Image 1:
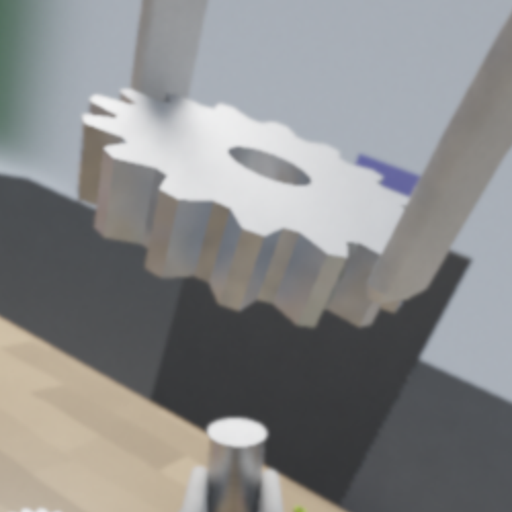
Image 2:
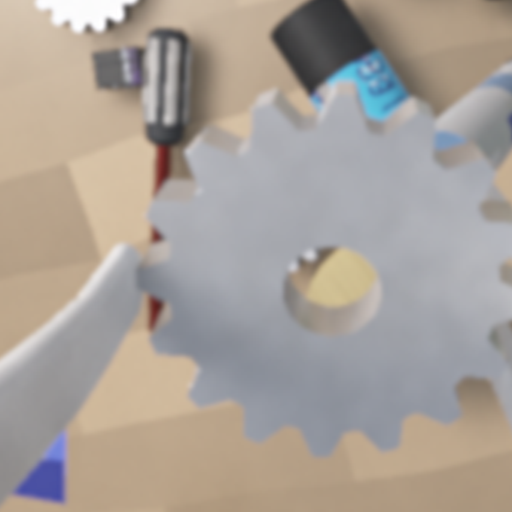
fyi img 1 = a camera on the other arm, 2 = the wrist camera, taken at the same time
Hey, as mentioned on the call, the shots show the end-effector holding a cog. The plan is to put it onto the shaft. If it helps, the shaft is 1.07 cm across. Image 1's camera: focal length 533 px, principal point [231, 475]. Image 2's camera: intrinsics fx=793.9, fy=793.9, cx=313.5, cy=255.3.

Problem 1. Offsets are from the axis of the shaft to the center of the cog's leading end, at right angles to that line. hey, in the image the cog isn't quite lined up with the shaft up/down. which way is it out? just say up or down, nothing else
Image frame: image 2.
up
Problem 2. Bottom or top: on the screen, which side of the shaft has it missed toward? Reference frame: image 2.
top
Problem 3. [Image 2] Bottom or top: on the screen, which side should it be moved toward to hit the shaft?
bottom
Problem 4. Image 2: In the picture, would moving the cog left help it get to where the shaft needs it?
No
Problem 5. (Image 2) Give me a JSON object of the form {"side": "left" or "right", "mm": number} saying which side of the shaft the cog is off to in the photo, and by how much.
{"side": "left", "mm": 1}
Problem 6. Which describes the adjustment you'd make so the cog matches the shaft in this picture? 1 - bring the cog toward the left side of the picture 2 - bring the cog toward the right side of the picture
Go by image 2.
2
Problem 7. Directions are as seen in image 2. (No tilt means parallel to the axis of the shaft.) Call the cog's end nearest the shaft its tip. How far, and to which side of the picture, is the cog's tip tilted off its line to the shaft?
20.5° to the left
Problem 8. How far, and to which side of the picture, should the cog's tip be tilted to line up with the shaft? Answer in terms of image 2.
20.5° to the right
